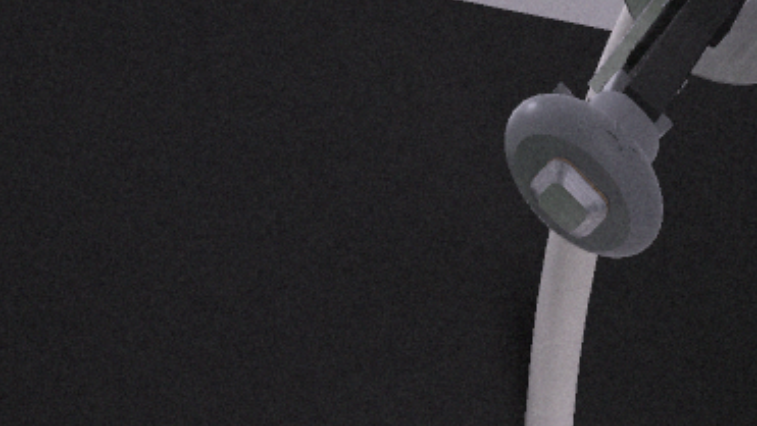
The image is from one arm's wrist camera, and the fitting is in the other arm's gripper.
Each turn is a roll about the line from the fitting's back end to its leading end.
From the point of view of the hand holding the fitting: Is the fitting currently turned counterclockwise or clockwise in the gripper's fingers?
Counterclockwise

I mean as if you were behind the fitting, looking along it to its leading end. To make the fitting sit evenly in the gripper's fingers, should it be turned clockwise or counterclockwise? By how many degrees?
3° clockwise
